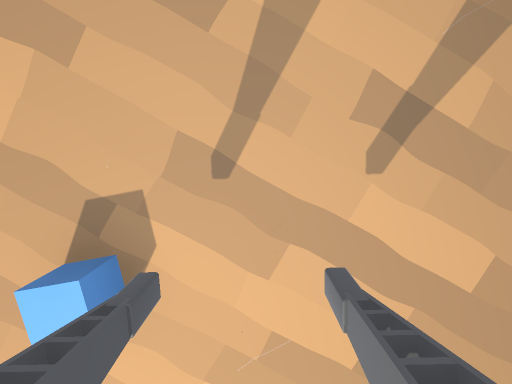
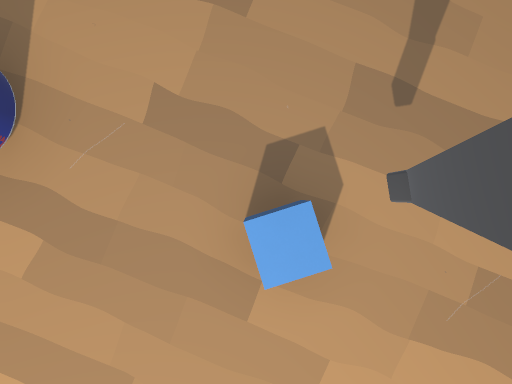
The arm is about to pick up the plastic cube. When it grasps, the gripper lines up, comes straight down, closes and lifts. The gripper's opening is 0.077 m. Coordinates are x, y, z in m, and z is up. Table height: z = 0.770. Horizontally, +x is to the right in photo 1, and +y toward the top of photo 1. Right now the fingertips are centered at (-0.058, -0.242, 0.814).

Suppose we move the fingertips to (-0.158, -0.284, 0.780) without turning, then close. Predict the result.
It's held firmly, and lifts cleanly.

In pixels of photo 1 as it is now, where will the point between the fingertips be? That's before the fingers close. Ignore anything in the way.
(84, 320)

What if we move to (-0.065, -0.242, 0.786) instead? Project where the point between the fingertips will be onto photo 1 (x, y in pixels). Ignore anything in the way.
(232, 260)

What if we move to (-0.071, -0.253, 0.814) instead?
(214, 304)

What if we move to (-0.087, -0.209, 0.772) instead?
(198, 198)

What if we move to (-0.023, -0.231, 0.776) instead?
(303, 236)

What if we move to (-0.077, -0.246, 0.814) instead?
(200, 290)

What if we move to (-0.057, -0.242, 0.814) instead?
(243, 283)

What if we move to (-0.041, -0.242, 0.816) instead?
(276, 286)
